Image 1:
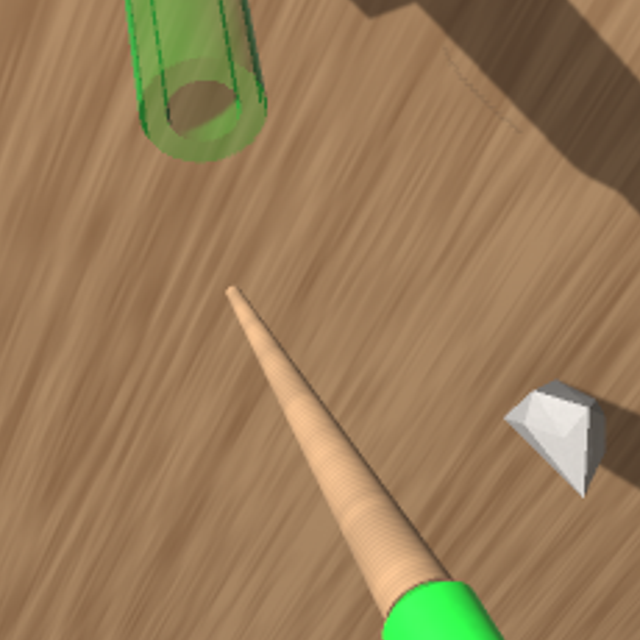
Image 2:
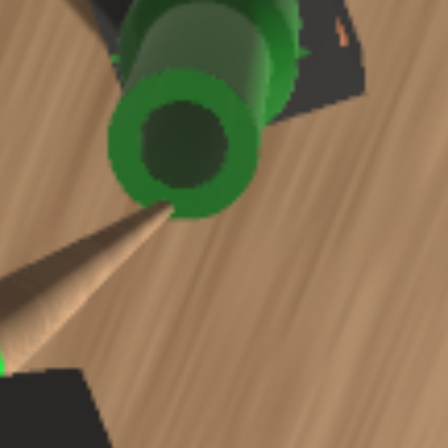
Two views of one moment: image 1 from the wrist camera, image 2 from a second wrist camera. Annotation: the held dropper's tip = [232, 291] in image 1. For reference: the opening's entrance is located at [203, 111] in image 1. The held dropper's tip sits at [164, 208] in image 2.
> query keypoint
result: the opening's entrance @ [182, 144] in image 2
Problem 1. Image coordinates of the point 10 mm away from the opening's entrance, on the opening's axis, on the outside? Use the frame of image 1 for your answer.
[216, 194]
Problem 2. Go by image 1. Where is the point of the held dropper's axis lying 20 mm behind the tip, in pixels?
[343, 474]
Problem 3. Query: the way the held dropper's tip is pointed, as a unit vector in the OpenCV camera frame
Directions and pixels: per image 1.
[-0.41, -0.73, 0.55]
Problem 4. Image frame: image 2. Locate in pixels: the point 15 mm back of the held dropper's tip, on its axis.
[75, 271]
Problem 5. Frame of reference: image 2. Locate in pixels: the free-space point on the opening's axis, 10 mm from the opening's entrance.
[174, 173]
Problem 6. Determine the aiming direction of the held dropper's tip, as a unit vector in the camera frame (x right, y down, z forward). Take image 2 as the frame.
[0.46, -0.08, 0.89]
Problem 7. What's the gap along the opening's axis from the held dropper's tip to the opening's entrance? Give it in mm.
21 mm
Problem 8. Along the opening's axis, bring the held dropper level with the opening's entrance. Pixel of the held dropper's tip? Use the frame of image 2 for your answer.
[181, 144]
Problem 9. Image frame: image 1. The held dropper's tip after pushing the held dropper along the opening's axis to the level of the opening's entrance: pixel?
[204, 111]
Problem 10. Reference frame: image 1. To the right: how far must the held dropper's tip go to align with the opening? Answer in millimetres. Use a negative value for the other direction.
0
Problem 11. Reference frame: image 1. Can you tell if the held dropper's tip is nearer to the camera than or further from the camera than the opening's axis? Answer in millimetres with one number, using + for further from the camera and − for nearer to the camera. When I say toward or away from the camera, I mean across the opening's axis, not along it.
0
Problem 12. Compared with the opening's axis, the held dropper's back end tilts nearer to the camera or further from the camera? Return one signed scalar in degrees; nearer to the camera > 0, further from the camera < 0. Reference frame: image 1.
1
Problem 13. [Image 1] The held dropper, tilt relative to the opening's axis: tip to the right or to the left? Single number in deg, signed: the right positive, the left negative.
-16
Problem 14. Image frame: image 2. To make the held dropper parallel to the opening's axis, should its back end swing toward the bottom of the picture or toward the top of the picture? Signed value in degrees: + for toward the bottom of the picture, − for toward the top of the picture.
-3
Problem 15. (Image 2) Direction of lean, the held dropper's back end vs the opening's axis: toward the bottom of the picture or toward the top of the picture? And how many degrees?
3° down
